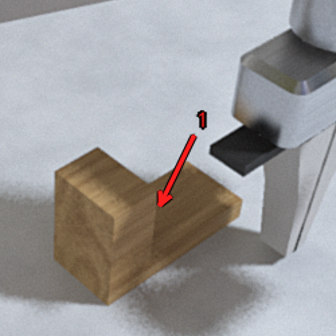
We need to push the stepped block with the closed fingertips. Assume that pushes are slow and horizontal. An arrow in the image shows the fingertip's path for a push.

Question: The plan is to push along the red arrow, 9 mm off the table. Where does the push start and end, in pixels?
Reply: From (193, 136) to (160, 204)

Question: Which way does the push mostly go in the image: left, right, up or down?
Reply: down

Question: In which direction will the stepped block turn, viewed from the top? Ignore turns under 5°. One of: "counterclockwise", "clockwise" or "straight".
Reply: clockwise
